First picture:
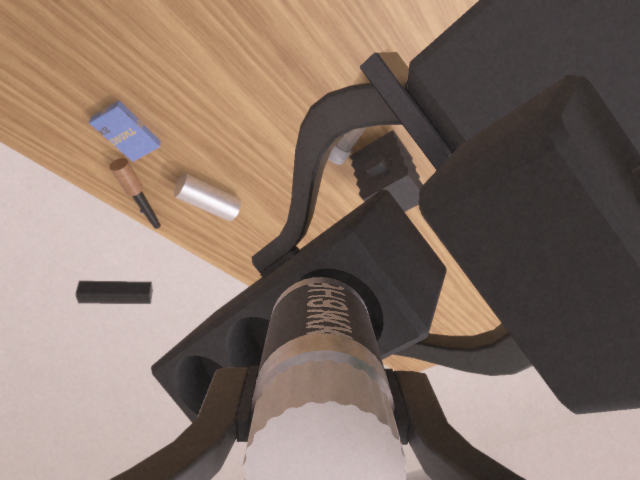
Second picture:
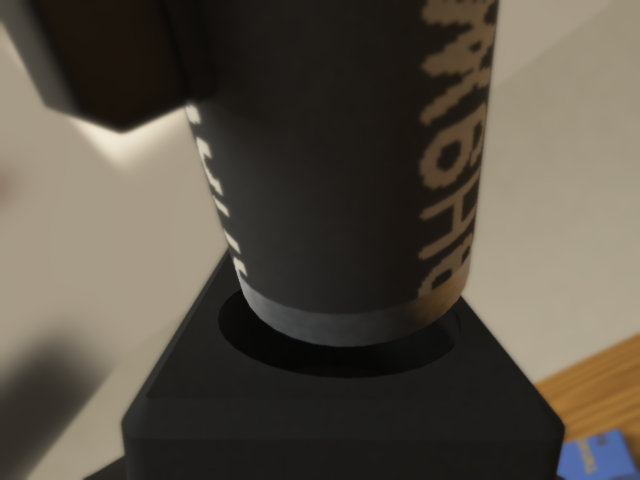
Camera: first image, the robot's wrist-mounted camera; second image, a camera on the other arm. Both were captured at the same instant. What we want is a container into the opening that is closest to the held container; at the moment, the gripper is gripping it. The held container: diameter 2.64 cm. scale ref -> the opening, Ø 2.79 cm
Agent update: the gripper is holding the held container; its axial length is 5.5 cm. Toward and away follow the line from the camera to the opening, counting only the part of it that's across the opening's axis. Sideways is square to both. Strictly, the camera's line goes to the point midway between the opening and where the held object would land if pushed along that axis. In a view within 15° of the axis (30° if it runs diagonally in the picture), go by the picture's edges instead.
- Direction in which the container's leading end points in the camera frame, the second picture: [0.12, 0.79, 0.61]
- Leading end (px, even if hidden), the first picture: (319, 320)
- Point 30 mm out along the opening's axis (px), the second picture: (347, 33)
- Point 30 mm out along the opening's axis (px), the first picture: (289, 380)
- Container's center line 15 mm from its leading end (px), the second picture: (341, 156)
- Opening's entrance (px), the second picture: (338, 310)
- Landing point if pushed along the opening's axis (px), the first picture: (325, 312)
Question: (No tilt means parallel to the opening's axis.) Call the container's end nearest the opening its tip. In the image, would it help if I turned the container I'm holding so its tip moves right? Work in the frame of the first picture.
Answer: Yes
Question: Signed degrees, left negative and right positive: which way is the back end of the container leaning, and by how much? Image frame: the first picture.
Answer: +15°
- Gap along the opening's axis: 4 mm
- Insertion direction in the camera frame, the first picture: [0.36, -0.34, 0.87]
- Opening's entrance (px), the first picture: (334, 314)
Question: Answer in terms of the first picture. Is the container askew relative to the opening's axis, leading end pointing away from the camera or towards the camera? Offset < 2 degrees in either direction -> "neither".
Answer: Away
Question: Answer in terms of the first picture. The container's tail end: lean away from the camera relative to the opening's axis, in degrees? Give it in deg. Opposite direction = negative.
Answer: -18
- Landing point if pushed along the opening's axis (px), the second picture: (351, 303)
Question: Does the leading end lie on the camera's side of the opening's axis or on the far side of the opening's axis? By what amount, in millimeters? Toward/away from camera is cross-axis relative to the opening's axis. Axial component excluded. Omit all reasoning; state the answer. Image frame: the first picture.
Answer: 1 mm to the far side
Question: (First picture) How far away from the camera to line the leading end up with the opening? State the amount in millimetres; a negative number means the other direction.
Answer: -1
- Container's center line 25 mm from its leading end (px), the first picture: (321, 369)
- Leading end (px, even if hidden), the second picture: (353, 268)
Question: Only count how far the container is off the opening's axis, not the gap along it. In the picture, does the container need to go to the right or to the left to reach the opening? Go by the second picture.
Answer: It needs to go to the left.
